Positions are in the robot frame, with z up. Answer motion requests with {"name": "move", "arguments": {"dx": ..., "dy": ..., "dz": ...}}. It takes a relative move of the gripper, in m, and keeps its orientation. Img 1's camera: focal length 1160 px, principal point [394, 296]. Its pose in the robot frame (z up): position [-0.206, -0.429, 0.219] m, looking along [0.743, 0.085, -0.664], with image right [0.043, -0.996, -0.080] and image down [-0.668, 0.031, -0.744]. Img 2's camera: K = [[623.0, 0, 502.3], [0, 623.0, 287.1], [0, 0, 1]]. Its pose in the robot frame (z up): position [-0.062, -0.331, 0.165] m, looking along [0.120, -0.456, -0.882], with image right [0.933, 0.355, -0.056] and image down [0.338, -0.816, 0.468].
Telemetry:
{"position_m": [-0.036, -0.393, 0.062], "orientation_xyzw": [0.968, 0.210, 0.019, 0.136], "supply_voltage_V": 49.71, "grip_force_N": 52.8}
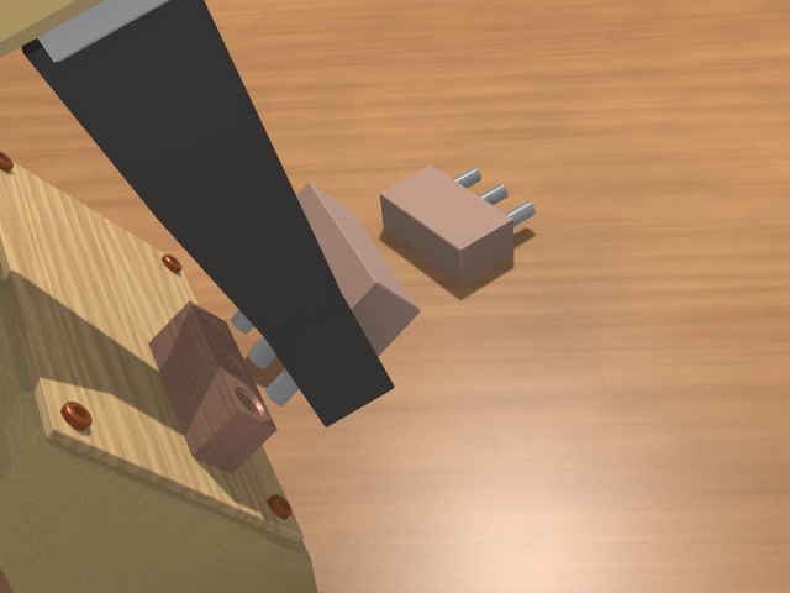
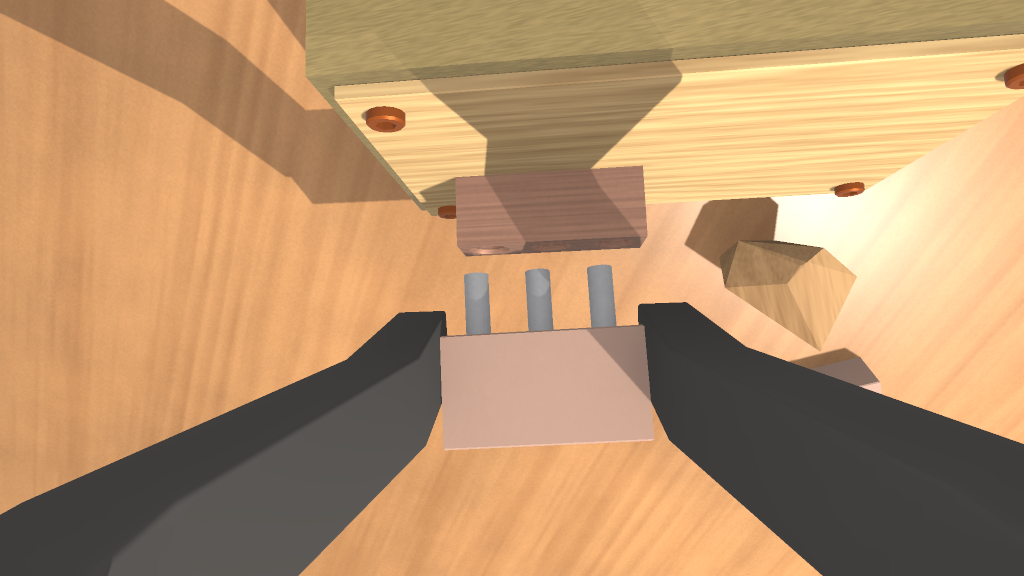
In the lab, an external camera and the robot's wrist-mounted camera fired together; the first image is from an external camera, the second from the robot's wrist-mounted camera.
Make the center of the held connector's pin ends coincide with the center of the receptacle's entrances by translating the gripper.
{"name": "move", "arguments": {"dx": 0.001, "dy": 0.005, "dz": -0.001}}
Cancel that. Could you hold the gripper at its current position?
{"name": "move", "arguments": {"dx": 0.000, "dy": 0.000, "dz": 0.000}}
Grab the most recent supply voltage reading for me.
49.71 V
